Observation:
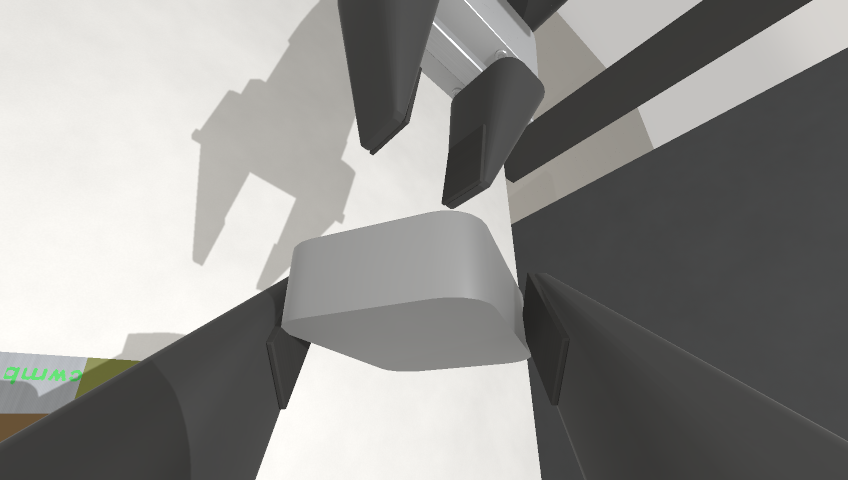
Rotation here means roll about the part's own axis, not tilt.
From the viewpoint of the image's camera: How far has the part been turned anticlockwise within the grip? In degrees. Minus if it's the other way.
+22.2
